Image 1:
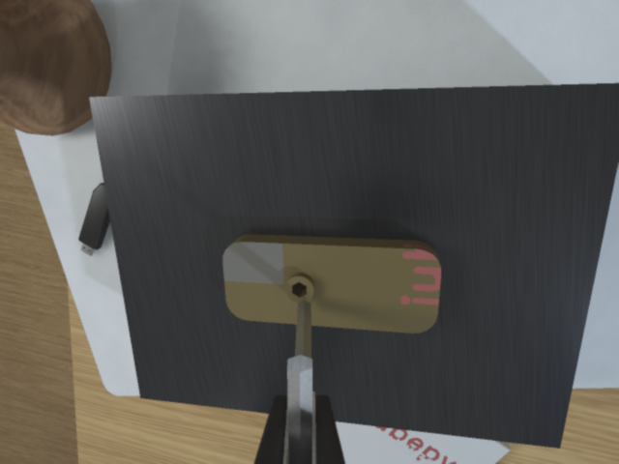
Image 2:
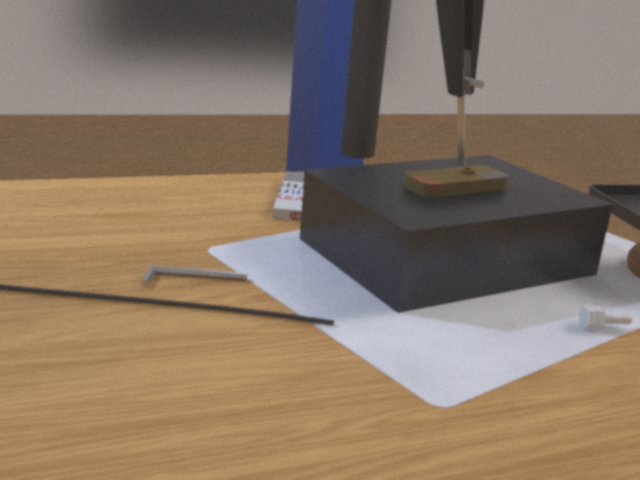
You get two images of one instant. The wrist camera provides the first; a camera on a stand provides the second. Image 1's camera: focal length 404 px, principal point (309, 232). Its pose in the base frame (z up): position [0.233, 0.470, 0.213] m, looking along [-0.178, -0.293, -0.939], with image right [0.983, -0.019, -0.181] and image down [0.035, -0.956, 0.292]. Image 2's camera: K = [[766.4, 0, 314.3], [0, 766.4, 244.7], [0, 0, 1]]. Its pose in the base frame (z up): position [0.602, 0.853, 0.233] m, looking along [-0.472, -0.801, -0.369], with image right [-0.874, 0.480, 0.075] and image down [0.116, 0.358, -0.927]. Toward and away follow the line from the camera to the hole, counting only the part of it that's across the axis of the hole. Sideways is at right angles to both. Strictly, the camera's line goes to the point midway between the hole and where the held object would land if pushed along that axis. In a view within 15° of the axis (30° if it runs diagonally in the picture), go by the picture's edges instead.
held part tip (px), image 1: (304, 306)
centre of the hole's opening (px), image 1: (299, 289)
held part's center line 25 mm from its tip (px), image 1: (303, 343)
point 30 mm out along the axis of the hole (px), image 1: (280, 330)
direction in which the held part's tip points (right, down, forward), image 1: [0.00, -0.31, 0.95]
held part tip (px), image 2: (461, 164)
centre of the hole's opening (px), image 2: (468, 168)
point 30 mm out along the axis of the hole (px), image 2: (473, 131)
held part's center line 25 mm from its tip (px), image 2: (461, 134)
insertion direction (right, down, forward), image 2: [-0.08, 0.93, 0.37]
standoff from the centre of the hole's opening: 1.9 mm
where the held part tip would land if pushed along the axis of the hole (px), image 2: (461, 167)
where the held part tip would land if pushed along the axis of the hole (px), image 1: (305, 304)
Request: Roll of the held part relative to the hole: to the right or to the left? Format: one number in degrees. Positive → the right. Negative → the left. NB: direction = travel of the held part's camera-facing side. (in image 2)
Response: -1
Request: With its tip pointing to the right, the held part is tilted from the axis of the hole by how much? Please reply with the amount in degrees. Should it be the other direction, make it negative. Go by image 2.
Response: 8
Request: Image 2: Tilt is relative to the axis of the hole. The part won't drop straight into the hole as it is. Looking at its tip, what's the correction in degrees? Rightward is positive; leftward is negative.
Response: -8°
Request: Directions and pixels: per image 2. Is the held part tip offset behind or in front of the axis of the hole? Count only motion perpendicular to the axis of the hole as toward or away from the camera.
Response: behind
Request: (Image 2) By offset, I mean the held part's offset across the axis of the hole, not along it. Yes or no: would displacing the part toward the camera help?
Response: Yes
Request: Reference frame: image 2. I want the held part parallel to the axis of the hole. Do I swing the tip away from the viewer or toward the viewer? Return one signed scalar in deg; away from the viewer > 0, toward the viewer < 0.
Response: -6
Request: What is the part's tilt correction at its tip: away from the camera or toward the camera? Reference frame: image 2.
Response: The tip needs 6° toward the camera.
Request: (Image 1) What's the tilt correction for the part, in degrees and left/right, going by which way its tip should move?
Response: 10° right
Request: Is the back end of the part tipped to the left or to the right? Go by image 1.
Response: right
